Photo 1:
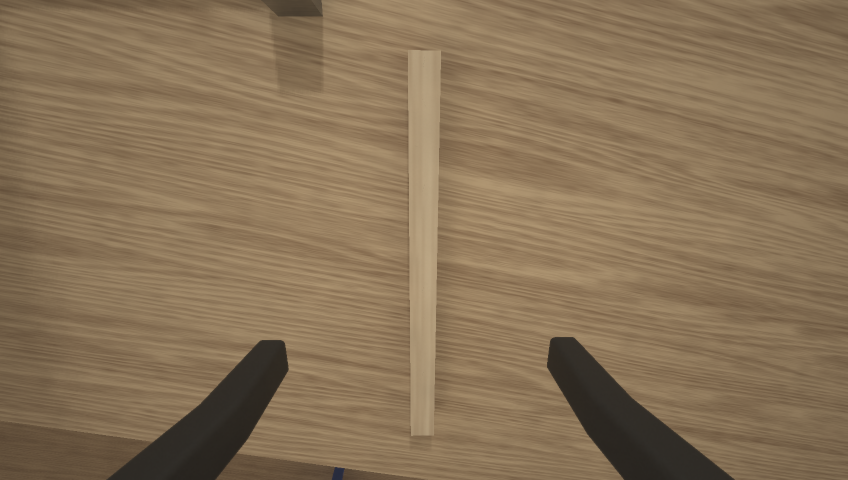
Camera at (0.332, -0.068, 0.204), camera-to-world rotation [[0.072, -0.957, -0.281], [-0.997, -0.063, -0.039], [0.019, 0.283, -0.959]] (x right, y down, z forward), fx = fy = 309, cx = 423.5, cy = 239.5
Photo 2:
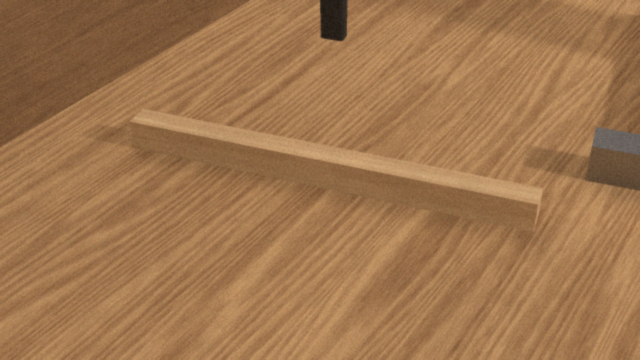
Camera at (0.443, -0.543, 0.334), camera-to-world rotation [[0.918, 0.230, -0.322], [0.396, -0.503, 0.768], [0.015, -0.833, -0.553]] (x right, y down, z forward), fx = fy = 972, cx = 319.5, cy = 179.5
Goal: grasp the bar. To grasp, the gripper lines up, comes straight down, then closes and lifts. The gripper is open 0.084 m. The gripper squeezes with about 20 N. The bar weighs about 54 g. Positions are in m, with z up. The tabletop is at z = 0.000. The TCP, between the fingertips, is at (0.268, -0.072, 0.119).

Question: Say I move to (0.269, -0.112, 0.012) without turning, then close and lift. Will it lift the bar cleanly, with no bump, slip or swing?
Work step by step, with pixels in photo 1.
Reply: Open fingertips: (414, 252) and (541, 252)
Their height above the table: 0.012 m
Way in: a finger hits the bar at (412, 265).
Answer: No.

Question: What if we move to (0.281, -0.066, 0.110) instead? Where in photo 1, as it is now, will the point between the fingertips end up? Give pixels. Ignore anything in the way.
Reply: (402, 304)

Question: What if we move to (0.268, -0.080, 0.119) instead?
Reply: (442, 356)

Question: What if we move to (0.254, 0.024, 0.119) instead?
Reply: (116, 379)

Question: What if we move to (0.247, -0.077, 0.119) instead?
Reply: (427, 408)

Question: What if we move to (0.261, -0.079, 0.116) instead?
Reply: (436, 369)

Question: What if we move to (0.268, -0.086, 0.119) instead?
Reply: (460, 357)
